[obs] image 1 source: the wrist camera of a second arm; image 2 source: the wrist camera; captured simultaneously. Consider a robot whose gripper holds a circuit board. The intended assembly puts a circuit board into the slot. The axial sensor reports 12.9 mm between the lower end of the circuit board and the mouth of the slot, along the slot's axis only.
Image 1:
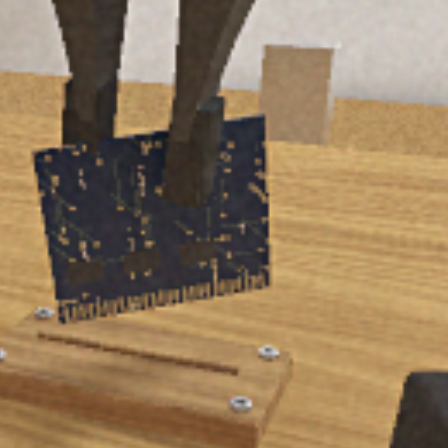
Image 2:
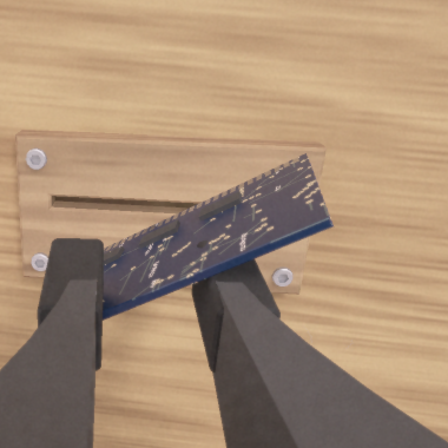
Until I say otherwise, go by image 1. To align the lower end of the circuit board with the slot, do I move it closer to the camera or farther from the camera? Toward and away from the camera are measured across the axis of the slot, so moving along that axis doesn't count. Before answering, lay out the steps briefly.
Image 1: leading end at (166, 304), slot at (132, 352)
Image 2: leading end at (190, 210), slot at (158, 207)
Let g be the gap along the axis, d the offset away from image 1's camera, and s the offset to the right in image 1
s ≈ 8.3 mm
In image 1 it looks 12.0 mm out along the axis: 0.89 g + 0.45 d - 0.01 s = 12.0
In image 2 it looks 0.1 mm out along the axis: 0.31 g - 0.89 d - 0.34 s = 0.1
Solving: g = 13.0 mm, d = 1.2 mm
Final answer: closer
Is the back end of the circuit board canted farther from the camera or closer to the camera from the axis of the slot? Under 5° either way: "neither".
neither
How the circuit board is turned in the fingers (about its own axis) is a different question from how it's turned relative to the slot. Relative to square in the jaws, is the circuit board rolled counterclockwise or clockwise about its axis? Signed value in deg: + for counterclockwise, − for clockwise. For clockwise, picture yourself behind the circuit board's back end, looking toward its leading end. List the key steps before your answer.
Across its leading end, its midline runs from (62, 323) to (267, 286)
Square in the fingers, that would run from (72, 302) to (270, 307)
So it's rolled about 32° counterclockwise
Final answer: +32
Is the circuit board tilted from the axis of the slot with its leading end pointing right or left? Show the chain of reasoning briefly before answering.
Leading end at (166, 304)
30 mm back along its center line: (154, 185)
If it were straight, that would be at (170, 186)
The difference has a component of 16.5 px left
At about 4.28 px/mm, that's 16.5 / 4.28 = 3.9 mm
Its back end leans asin(3.9 / 30) = 7° that way, so its leading end points right
Final answer: right
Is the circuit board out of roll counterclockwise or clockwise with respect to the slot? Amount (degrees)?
32° counterclockwise
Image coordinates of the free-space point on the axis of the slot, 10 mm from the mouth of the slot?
(132, 316)
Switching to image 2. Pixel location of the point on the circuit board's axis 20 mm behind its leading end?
(179, 242)
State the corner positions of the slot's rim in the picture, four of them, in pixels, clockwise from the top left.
(50, 196), (271, 207), (269, 219), (50, 207)
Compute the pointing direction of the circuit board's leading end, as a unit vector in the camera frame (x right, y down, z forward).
[0.23, -0.41, 0.88]
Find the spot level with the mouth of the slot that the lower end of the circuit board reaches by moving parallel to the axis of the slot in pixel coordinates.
(189, 194)
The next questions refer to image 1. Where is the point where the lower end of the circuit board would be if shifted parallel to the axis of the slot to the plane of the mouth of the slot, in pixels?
(164, 350)
